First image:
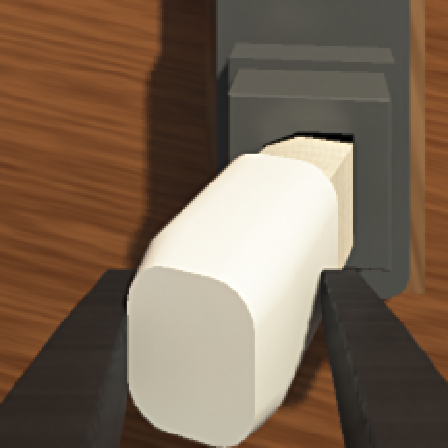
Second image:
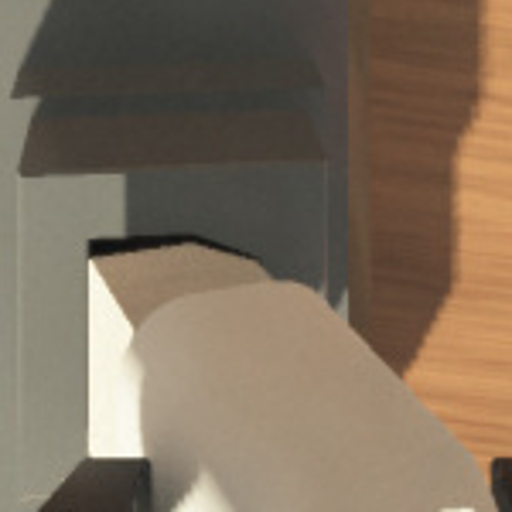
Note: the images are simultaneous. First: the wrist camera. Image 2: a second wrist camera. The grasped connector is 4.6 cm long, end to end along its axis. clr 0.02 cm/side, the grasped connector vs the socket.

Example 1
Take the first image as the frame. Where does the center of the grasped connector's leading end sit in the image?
[308, 186]

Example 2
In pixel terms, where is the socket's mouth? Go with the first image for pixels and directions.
[308, 181]

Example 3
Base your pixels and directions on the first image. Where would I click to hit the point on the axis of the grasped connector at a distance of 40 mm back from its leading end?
[211, 323]

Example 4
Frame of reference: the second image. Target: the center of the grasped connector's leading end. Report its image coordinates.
[174, 339]

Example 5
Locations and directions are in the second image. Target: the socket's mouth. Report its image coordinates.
[174, 328]

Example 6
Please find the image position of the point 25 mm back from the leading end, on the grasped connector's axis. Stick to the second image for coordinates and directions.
[273, 487]

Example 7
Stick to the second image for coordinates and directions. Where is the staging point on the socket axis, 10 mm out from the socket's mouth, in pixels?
[178, 383]

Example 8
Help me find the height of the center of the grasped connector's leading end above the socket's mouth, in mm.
2.0 mm

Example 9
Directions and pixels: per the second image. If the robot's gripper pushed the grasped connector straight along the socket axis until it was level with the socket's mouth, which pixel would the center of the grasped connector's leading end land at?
[173, 329]

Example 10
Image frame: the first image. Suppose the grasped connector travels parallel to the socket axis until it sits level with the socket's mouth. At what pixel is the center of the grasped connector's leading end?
[309, 181]

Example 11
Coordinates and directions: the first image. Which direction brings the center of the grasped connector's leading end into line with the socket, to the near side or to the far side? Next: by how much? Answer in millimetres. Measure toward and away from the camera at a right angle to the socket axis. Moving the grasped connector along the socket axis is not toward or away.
0.0 mm

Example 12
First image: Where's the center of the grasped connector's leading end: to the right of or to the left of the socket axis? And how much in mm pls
Right, 0.1 mm

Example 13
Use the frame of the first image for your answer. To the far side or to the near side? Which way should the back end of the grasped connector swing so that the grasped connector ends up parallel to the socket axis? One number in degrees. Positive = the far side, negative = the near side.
-1

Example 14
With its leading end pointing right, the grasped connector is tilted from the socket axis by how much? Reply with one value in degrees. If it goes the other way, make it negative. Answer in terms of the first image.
15

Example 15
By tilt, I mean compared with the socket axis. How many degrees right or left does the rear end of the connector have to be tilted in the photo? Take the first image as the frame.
15° right.

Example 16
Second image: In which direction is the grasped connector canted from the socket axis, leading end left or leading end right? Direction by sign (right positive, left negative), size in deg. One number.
-15

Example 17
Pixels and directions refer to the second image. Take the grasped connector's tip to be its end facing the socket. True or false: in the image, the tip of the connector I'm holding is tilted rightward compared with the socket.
False
